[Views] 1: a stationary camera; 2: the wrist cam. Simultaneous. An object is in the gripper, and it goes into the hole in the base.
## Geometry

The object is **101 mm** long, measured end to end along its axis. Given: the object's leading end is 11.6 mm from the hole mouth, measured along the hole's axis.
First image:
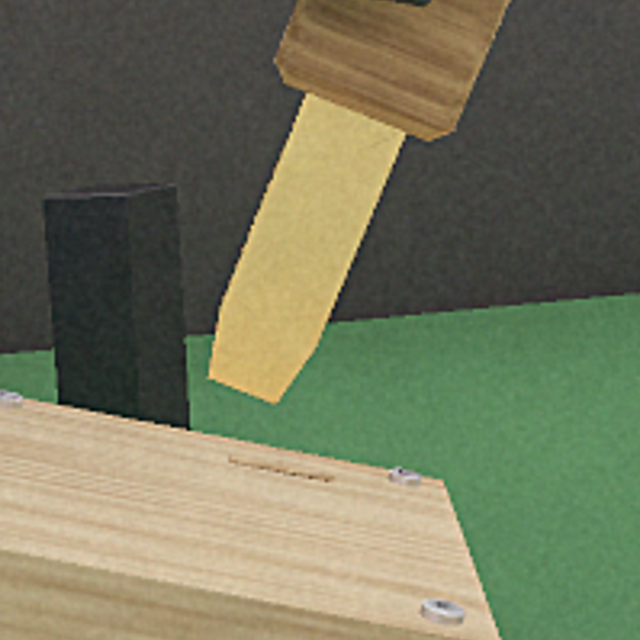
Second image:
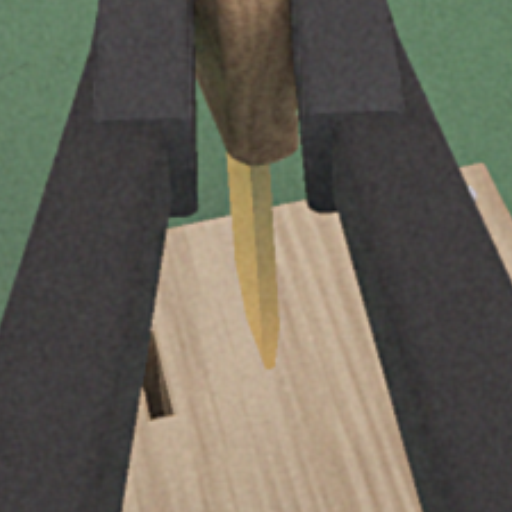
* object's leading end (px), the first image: (242, 389)
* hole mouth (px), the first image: (281, 469)
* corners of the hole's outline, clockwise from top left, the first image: (233, 456), (330, 475), (331, 481), (232, 462)
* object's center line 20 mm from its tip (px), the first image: (307, 230)
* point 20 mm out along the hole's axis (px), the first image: (314, 314)
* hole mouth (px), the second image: (151, 371)
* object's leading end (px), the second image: (260, 343)
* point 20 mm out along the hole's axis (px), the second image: (139, 276)
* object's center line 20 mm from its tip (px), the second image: (251, 215)
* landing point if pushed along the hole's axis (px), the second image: (263, 397)
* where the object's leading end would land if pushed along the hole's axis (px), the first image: (223, 484)

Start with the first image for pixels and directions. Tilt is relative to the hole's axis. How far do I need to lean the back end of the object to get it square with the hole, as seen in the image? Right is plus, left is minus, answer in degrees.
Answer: -11°

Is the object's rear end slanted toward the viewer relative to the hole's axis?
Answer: yes

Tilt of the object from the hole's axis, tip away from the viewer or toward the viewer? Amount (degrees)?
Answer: 2° away

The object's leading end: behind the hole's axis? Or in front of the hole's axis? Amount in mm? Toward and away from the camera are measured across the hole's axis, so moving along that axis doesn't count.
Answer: 13.4 mm in front

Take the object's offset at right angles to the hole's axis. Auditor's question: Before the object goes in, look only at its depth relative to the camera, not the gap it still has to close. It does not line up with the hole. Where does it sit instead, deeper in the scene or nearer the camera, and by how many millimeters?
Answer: Nearer the camera, 13.4 mm

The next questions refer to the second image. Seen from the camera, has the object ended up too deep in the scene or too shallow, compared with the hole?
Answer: Too shallow
